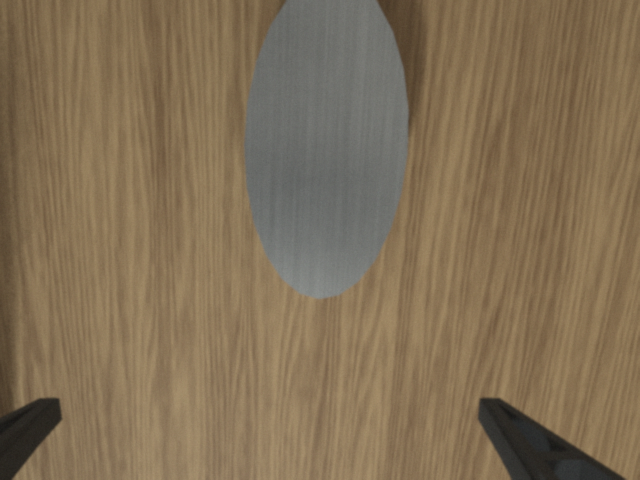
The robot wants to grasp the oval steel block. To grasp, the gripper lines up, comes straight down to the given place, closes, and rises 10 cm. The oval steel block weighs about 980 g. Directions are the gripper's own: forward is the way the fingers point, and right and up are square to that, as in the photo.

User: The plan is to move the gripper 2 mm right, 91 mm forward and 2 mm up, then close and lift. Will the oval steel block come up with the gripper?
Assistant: No.

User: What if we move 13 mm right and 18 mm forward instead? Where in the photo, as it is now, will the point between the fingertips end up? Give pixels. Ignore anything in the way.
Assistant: [324, 369]

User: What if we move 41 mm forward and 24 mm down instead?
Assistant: [284, 398]

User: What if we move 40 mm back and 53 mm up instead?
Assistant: [226, 203]

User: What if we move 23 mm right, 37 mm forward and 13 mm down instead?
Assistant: [356, 375]

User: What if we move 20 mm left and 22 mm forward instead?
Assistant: [205, 361]

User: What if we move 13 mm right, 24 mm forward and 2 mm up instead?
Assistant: [326, 351]

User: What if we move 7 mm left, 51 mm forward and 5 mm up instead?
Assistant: [263, 304]

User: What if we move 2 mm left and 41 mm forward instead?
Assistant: [277, 332]
